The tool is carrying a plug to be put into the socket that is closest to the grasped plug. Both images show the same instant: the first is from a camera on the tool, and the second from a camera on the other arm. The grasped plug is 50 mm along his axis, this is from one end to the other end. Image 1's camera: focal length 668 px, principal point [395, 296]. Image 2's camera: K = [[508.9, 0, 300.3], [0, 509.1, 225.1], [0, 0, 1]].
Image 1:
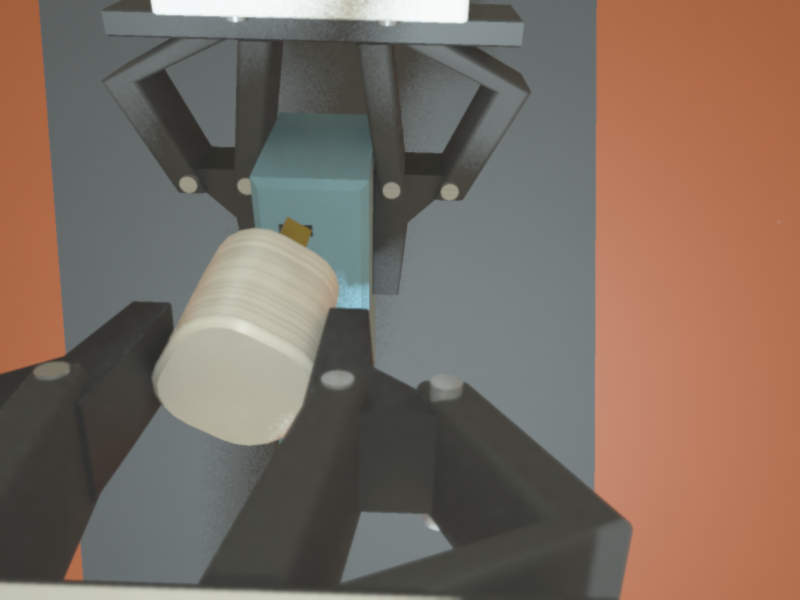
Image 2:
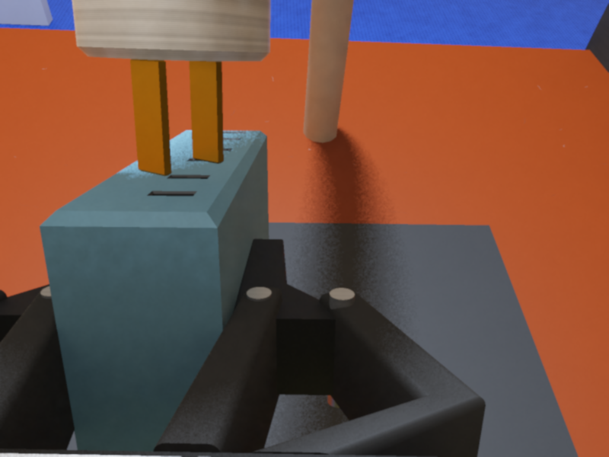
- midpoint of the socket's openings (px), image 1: [297, 253]
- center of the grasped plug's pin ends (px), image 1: [285, 244]
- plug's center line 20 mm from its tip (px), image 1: [268, 293]
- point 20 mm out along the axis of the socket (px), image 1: [284, 300]
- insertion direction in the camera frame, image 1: [0.02, -0.57, 0.82]
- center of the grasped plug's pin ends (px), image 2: [182, 167]
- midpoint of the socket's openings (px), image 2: [181, 184]
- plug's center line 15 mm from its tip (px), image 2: [178, 77]
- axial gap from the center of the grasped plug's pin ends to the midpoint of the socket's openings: 4 mm
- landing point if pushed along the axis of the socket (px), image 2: [184, 191]
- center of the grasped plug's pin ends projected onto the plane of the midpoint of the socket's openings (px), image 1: [288, 235]
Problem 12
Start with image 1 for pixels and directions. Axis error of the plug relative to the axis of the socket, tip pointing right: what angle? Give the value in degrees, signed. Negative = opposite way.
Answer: +1
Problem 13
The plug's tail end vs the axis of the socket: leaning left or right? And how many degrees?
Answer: 1° left
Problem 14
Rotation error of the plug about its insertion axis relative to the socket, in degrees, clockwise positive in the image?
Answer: +32
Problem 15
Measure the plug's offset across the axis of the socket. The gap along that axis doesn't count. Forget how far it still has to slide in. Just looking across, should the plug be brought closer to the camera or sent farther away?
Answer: farther away
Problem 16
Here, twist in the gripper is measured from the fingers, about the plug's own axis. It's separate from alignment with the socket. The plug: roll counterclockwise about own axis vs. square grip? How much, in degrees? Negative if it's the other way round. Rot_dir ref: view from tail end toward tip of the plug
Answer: -32
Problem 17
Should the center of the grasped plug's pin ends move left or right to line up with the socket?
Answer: right
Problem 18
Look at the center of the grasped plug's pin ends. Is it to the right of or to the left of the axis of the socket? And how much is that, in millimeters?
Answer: 3 mm left
